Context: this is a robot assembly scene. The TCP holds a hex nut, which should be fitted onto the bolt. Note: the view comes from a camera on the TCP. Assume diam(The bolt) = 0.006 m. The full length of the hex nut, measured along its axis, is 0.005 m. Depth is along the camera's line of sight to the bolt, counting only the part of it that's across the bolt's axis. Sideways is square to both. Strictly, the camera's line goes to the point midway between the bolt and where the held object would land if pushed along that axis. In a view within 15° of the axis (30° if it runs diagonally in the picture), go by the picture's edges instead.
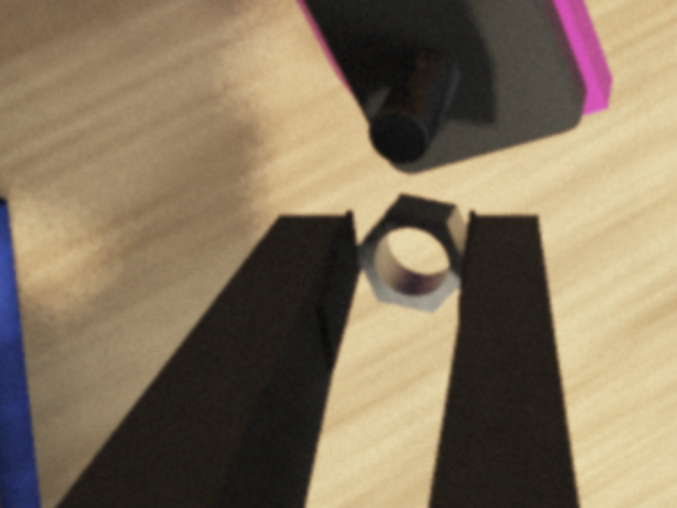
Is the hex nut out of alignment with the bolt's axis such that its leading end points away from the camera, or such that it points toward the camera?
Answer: Away

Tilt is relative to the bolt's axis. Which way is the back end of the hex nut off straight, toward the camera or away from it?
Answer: Toward the camera, by 10°.

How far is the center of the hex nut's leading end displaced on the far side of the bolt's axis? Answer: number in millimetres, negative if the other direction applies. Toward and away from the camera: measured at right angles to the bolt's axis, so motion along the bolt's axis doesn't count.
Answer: 8.9

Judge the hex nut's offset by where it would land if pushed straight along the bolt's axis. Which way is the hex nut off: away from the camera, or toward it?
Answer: away

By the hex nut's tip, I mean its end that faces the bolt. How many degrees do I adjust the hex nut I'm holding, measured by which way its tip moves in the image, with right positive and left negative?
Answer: -4°
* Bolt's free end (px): (398, 138)
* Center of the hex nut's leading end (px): (423, 241)
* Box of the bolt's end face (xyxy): [367, 111, 428, 165]
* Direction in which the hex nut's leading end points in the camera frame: [0.08, -0.42, 0.91]
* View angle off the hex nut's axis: 28 degrees

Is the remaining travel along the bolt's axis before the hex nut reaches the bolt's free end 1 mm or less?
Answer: Yes
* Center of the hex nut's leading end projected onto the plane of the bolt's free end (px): (426, 235)
